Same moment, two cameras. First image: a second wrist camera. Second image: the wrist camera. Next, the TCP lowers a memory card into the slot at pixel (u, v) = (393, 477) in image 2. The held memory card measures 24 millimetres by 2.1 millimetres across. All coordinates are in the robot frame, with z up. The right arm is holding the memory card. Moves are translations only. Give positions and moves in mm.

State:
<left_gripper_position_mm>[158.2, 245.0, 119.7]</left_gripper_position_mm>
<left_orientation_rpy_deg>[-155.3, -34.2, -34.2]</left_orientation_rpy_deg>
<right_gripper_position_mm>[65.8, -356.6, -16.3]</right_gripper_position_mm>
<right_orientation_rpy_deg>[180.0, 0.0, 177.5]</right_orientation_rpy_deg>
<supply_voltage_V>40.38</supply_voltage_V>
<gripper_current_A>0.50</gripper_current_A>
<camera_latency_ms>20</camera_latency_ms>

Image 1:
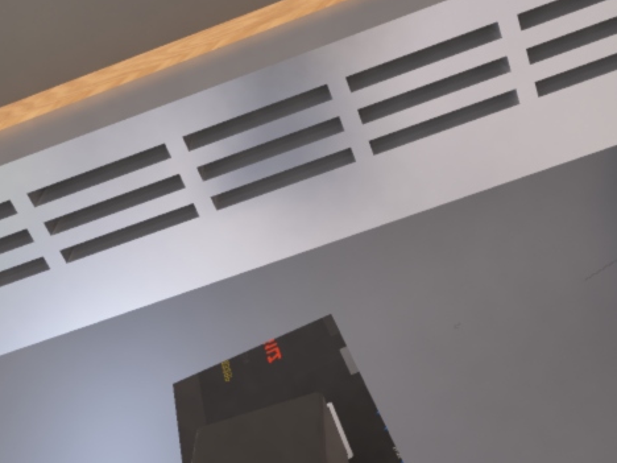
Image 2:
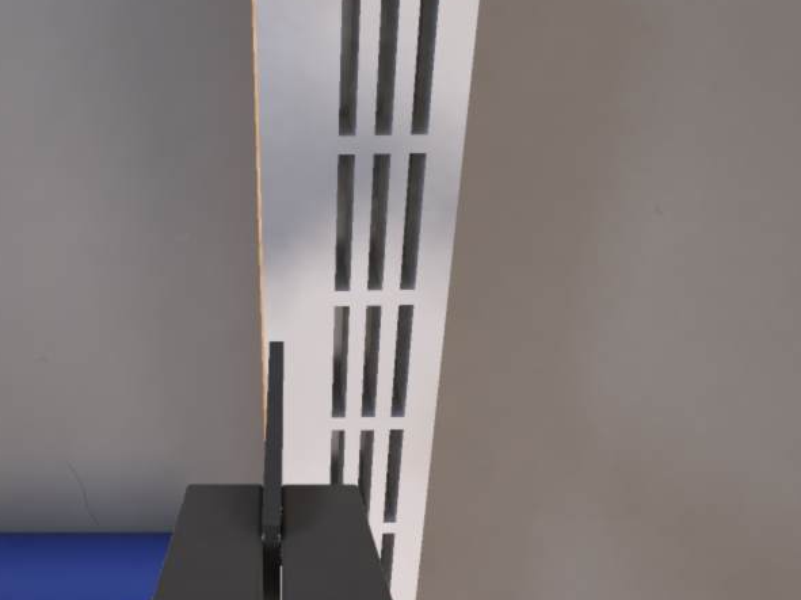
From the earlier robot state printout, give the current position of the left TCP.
[158.2, 245.0, 119.7]
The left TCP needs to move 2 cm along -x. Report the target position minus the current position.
[-20.0, 0.0, 0.0]
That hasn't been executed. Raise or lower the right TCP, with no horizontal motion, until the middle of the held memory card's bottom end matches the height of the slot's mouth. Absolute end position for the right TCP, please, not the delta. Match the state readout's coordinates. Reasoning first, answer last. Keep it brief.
Now at [65.8, -356.6, -16.3]
Move by [0.0, 0.0, -25.7]
x: 65.8 + 0.0 = 65.8
y: -356.6 + 0.0 = -356.6
z: -16.3 - 25.7 = -42.0
Answer: [65.8, -356.6, -42.0]
